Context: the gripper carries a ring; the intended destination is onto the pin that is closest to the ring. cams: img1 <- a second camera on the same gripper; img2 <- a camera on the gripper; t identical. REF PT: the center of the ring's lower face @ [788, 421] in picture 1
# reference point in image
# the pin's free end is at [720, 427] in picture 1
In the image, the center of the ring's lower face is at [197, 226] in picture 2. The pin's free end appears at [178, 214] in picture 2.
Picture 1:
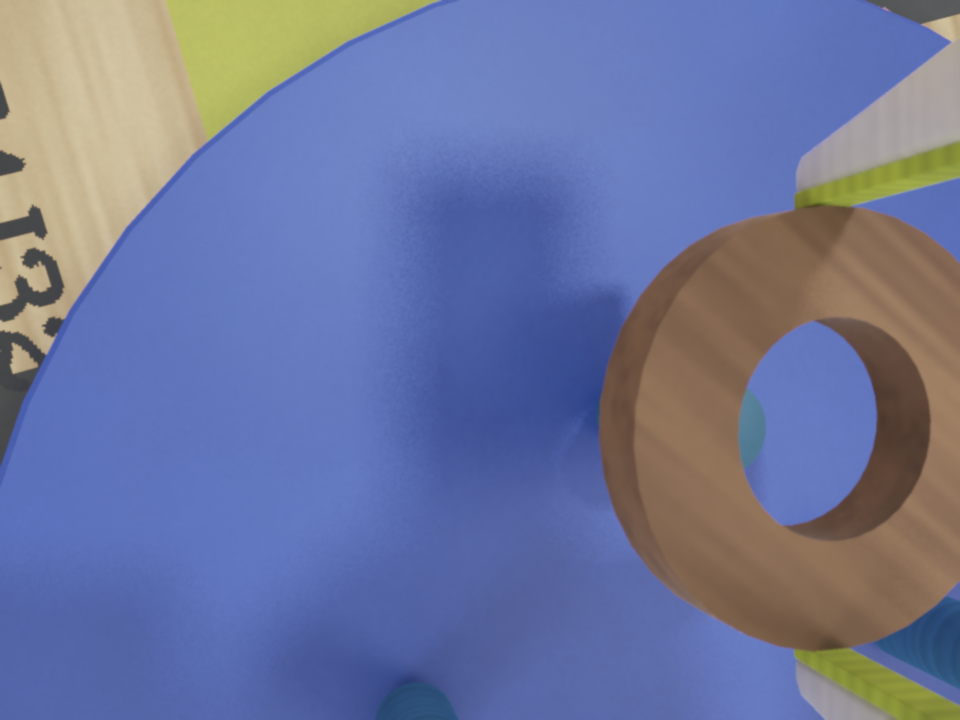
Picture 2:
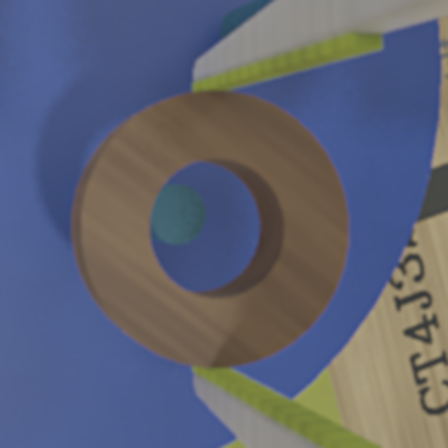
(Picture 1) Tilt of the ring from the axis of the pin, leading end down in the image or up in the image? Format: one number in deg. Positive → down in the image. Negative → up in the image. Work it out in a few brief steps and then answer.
Leading end at [788, 421]
10 mm back along its center line: [848, 431]
If it were straight, that would be at [838, 428]
The difference has a component of 1.4 px down in the image
At about 10.4 px/mm, that's 1.4 / 10.4 = 0.1 mm
Its rear end leans asin(0.1 / 10) = 1° that way, so its leading end points up in the image
Final answer: -1
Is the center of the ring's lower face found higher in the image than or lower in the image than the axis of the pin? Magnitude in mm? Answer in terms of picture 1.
Higher, 1.8 mm
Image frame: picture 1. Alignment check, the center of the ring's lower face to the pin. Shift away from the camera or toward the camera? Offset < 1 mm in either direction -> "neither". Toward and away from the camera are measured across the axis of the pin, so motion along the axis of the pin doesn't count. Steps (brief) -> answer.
Picture 1: leading end at [788, 421], pin at [720, 427]
Picture 2: leading end at [197, 226], pin at [178, 214]
Let g be the gap along the axis, d the offset away from picture 1's camera, and s the offset downward in picture 1
s ≈ -1.8 mm
In picture 1 it looks 6.8 mm out along the axis: 0.41 g + 0.91 d + 0.02 s = 6.8
In picture 2 it looks 3.3 mm out along the axis: 0.45 g - 0.89 d + 0.04 s = 3.3
Solving: g = 11.8 mm, d = 2.2 mm
Final answer: Toward
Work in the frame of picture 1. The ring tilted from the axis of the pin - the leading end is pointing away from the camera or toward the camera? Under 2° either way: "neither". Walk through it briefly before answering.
Leading end at [788, 421]
10 mm back along its center line: [848, 431]
If it were straight, that would be at [838, 428]
The difference has a component of 10.8 px away from the camera
At about 9.54 px/mm, that's 10.8 / 9.54 = 1.1 mm
Its rear end leans asin(1.1 / 10) = 6° that way, so its leading end points toward the camera
Final answer: Toward
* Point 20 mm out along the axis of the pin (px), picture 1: [805, 441]
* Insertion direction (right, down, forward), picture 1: [-0.19, 0.00, 0.98]
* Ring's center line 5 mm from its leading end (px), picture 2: [209, 227]
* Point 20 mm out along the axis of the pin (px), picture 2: [236, 220]
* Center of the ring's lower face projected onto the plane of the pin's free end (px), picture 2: [166, 222]
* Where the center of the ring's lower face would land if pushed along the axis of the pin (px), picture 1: [740, 415]
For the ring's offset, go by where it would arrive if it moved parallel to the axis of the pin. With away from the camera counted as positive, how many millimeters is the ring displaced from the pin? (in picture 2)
-2.2 mm
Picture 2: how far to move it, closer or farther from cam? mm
farther, 2.2 mm
